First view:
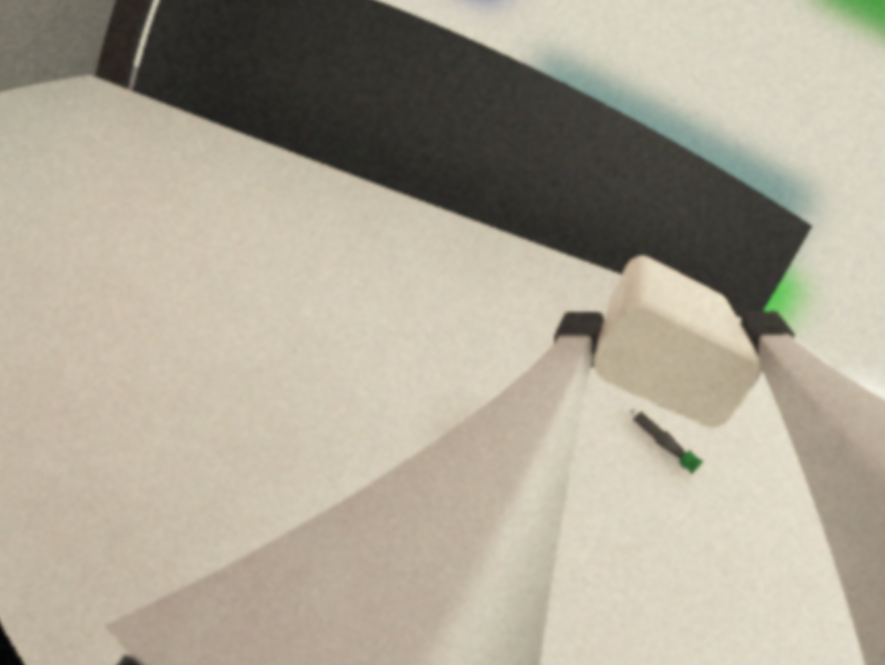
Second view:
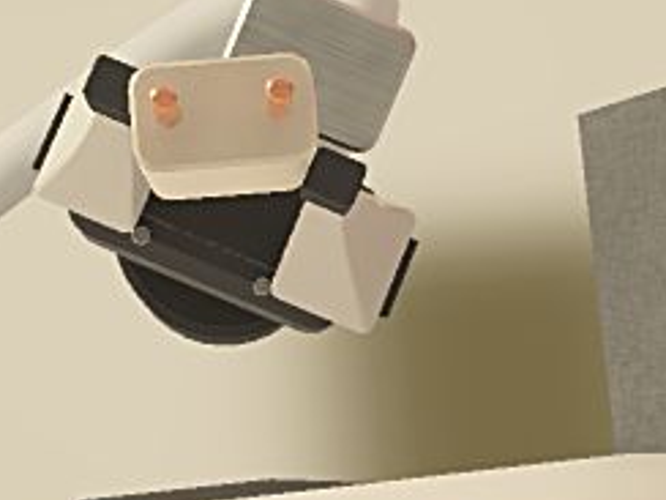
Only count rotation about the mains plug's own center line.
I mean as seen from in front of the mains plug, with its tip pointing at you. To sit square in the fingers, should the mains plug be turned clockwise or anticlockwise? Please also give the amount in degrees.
Clockwise, 28°
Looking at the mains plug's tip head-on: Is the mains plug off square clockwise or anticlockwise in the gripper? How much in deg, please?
Anticlockwise, 28°
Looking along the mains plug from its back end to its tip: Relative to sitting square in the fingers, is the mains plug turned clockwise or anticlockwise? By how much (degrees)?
Clockwise, 28°
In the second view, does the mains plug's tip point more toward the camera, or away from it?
Toward
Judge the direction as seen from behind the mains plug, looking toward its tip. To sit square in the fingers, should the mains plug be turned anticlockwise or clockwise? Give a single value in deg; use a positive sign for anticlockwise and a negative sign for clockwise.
+28
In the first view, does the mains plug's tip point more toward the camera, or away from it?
Away
